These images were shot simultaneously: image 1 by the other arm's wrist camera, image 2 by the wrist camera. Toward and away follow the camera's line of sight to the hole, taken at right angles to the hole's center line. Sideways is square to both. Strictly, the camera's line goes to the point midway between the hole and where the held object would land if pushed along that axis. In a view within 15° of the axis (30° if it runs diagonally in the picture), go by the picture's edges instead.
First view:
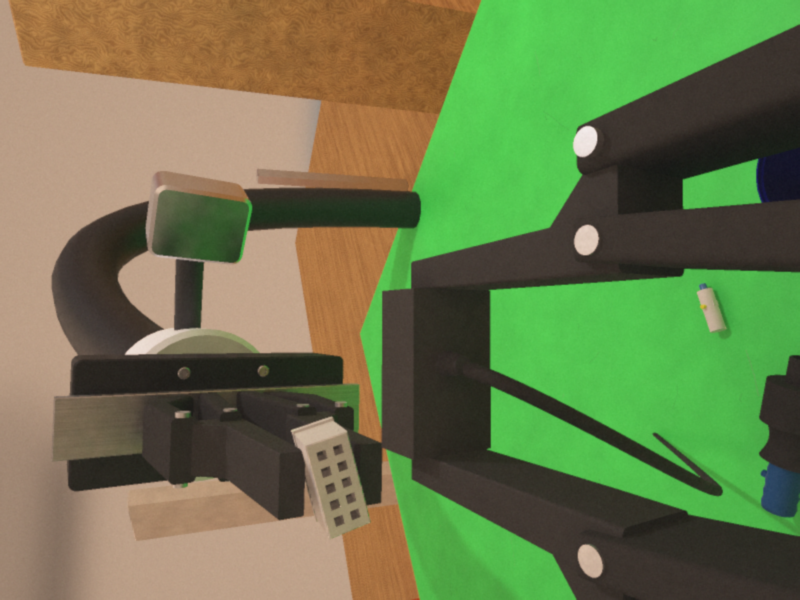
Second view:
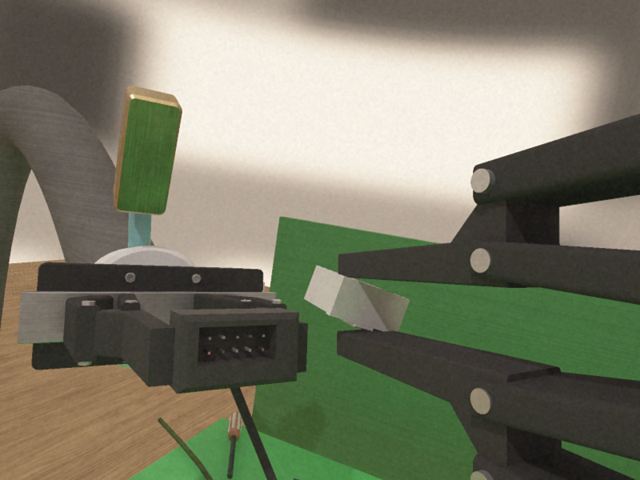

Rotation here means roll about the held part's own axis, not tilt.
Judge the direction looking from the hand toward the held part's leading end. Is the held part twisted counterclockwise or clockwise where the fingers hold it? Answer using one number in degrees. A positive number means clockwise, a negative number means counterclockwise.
16
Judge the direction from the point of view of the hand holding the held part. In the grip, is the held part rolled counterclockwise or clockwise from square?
clockwise
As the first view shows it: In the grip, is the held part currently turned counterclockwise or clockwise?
counterclockwise
